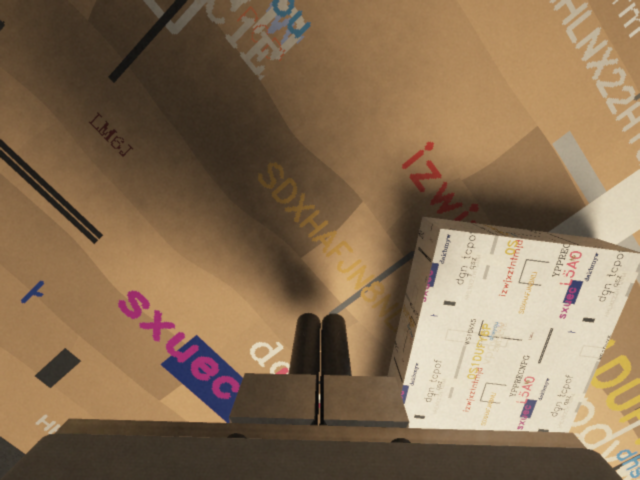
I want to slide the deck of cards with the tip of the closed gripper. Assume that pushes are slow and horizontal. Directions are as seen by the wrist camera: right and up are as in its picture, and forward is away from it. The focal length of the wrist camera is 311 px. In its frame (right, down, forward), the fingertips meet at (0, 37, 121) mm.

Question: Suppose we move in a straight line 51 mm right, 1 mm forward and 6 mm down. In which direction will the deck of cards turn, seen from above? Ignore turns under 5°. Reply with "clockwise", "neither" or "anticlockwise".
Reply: neither

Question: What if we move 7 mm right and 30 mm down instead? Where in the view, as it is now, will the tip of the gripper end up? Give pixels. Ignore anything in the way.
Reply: (339, 410)

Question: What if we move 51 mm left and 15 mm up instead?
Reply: (191, 295)

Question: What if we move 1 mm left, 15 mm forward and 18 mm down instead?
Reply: (319, 364)
